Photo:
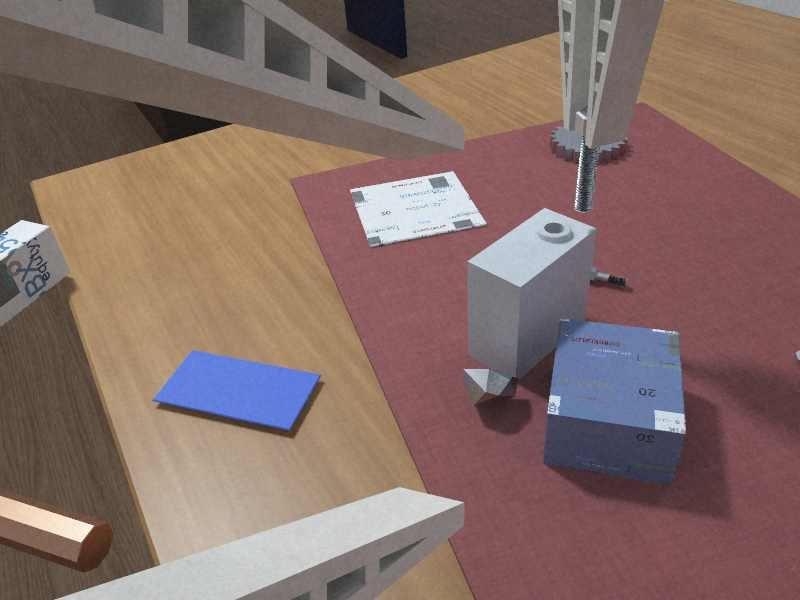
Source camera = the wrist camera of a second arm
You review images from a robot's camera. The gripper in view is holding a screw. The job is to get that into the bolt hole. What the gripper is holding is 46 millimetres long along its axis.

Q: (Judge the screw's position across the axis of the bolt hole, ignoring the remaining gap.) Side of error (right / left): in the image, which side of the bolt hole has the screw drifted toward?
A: Right
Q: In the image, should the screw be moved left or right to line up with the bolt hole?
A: Left
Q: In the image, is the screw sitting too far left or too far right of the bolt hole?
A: Right
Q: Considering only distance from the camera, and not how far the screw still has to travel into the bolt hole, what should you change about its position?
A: Move it closer to the camera
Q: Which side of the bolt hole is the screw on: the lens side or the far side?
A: the far side
